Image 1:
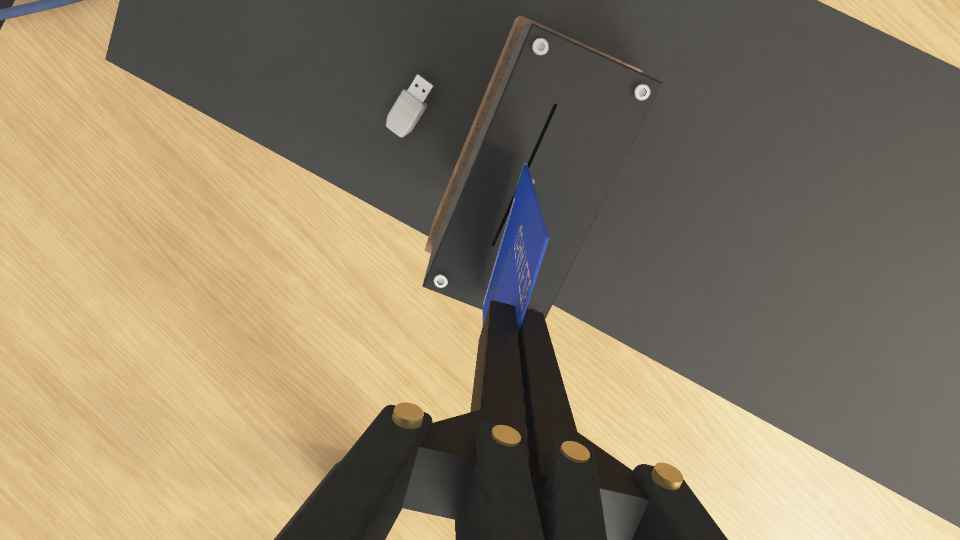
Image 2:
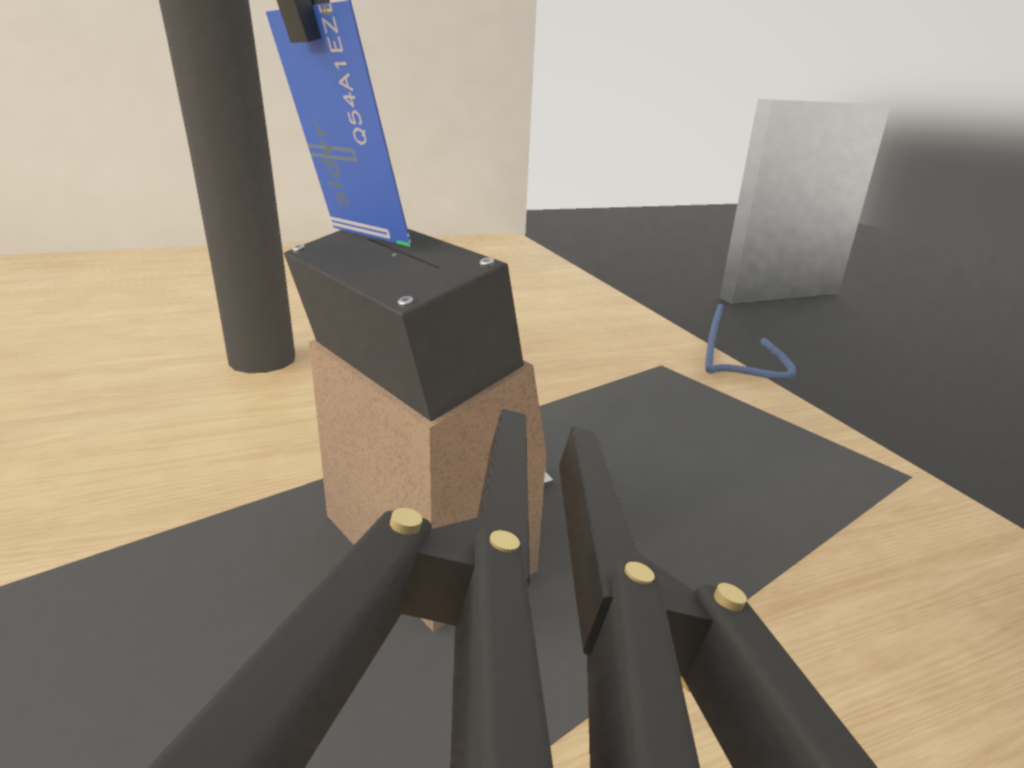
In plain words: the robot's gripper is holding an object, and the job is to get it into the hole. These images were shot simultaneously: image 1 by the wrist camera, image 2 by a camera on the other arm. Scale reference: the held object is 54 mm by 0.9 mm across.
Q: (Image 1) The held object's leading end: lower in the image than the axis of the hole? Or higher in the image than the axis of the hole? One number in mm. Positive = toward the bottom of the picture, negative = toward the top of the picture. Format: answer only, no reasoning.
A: 19.9
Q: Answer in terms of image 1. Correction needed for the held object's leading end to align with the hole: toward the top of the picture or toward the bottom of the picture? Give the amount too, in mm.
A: Up, 19.9 mm
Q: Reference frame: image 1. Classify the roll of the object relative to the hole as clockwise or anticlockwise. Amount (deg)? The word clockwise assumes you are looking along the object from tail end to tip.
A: Anticlockwise, 8°
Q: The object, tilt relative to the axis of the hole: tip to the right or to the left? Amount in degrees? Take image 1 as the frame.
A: 0°
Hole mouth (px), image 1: (522, 177)
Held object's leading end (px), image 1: (503, 235)
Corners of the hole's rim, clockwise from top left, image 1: (552, 106), (556, 107), (495, 244), (492, 242)
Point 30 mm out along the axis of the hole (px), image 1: (528, 198)
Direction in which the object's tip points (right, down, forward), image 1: [0.01, -0.35, 0.94]
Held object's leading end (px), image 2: (370, 236)
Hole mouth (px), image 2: (401, 252)
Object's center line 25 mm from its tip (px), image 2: (354, 178)
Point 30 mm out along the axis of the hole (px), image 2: (382, 179)
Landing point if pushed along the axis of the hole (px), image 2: (372, 243)
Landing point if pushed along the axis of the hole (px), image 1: (503, 232)
